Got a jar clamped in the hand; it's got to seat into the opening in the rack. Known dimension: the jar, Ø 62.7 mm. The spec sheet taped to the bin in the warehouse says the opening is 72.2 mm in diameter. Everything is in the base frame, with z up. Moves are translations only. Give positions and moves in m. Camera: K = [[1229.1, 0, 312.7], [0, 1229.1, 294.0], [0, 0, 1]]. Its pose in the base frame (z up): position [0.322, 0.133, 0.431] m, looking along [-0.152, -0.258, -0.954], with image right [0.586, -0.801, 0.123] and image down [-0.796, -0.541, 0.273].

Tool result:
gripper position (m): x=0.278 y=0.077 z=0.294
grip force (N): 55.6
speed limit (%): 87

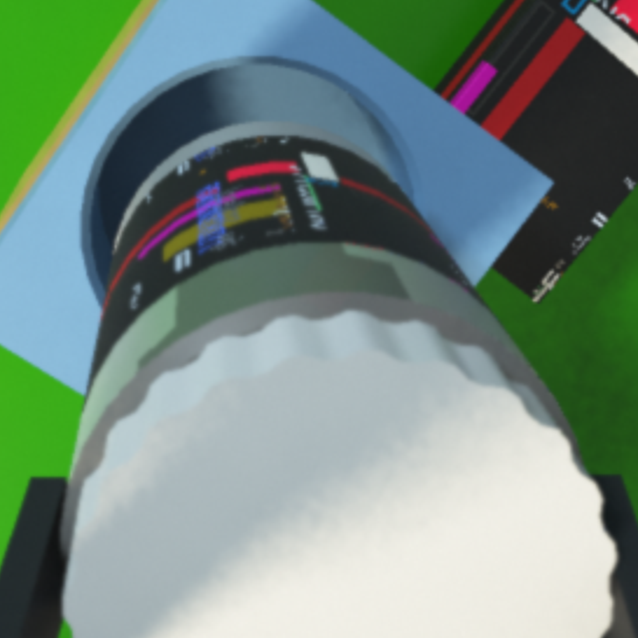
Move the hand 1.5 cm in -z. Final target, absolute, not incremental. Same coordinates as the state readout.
x=0.278 y=0.077 z=0.279
